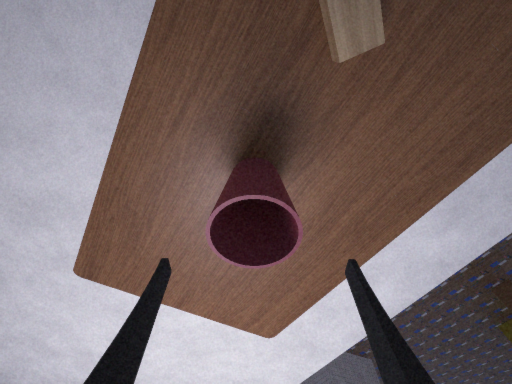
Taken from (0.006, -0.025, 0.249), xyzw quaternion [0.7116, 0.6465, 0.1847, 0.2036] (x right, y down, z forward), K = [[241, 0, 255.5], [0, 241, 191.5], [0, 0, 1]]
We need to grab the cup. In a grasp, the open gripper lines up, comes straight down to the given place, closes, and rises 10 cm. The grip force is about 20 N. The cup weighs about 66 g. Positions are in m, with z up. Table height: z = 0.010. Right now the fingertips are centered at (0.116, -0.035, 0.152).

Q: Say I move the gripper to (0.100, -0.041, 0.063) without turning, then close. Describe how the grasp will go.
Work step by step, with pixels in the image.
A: Open fingertips: (188, 170) and (307, 171)
Their height above the table: 0.053 m
Way in: clear.
The fingers overlap it by 0.040 m from their tips.
They meet a corner or a slope.
That's too steep for friction to hold.
Answer: It slips out as the fingers close.
